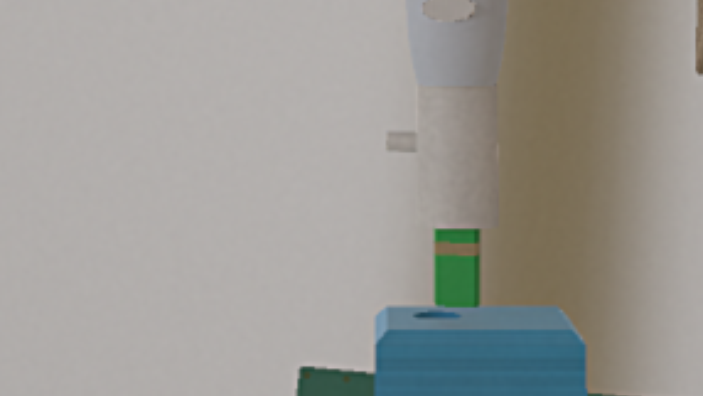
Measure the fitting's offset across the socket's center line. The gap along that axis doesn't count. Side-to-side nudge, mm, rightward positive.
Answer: -1.9 mm

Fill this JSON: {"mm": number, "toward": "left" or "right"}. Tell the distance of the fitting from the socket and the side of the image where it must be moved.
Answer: {"mm": 1.9, "toward": "left"}

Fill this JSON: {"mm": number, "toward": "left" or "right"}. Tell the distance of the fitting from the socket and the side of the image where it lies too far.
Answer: {"mm": 1.9, "toward": "right"}

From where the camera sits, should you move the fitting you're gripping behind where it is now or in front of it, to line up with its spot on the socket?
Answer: Behind
